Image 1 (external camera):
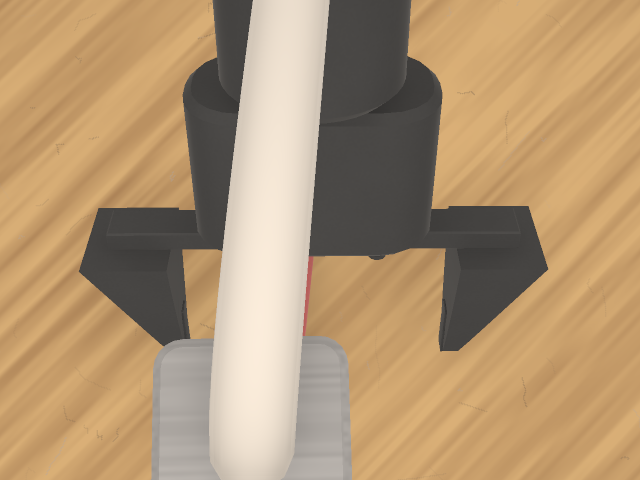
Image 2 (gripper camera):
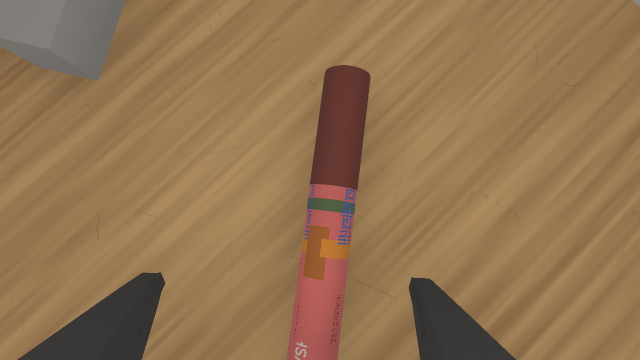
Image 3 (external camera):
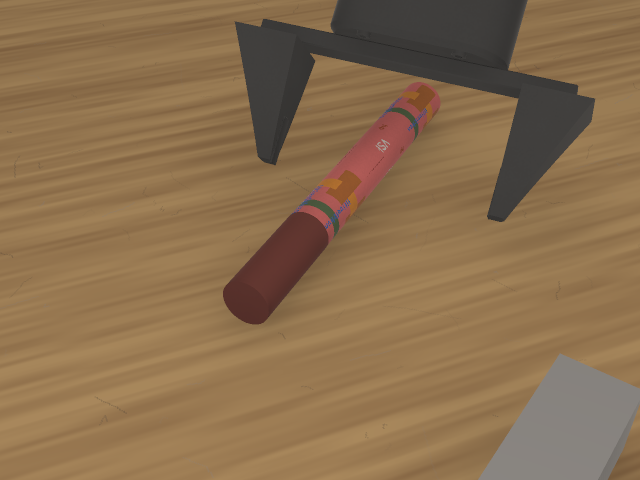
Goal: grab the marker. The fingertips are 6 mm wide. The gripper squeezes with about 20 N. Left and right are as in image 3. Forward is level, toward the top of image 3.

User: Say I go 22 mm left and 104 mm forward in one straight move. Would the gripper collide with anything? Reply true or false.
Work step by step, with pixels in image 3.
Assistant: Path of the gripper's tip: (377, 190) to (316, 47)
Height above the table: 10 mm to 10 mm
After 67 mm, a finger hits the marker at (433, 110).
Answer: true
